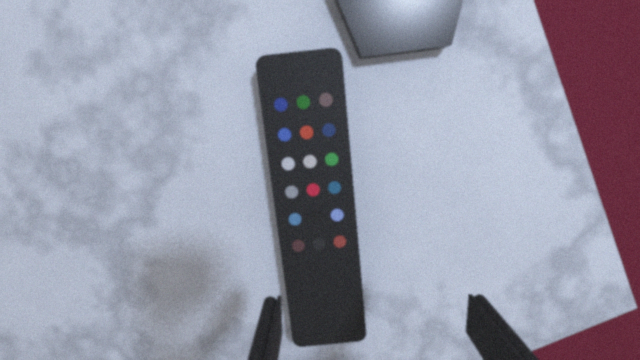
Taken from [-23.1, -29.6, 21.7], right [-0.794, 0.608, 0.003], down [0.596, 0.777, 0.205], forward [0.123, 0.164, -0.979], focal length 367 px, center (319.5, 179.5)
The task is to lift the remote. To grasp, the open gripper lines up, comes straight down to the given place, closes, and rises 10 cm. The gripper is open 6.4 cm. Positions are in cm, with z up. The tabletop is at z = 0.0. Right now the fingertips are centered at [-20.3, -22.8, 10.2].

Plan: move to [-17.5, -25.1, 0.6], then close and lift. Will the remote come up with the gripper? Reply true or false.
false

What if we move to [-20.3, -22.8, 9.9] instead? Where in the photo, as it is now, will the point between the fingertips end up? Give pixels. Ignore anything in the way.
[372, 307]

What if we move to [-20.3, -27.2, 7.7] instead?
[300, 198]
